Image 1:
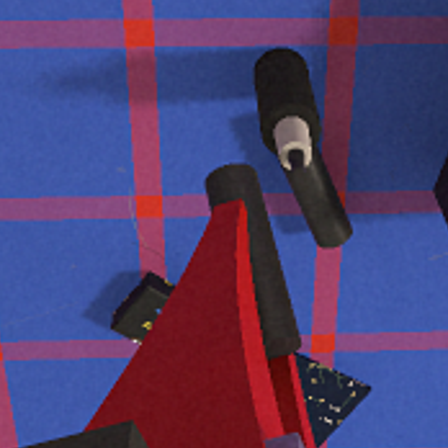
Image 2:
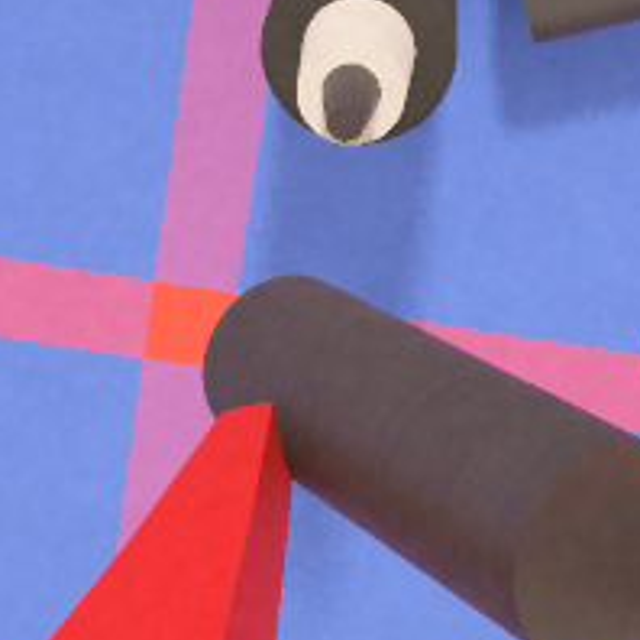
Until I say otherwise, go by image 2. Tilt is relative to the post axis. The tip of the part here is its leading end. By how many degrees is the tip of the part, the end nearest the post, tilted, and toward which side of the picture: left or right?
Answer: 26° to the left
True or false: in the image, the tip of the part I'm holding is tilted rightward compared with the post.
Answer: False
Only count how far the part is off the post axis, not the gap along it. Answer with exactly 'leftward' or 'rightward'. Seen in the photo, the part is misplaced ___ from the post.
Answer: leftward
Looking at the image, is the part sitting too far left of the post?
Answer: Yes
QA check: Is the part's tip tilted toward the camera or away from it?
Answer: The tip is tilted 12° away from the camera.
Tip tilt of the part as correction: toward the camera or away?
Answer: As correction, the tip should be tilted 12° toward the camera.
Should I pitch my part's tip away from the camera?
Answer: No.
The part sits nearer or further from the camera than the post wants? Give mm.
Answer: Further, 15.6 mm.
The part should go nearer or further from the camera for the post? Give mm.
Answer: Nearer, 15.6 mm.
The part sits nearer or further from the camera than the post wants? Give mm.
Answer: Further, 15.6 mm.
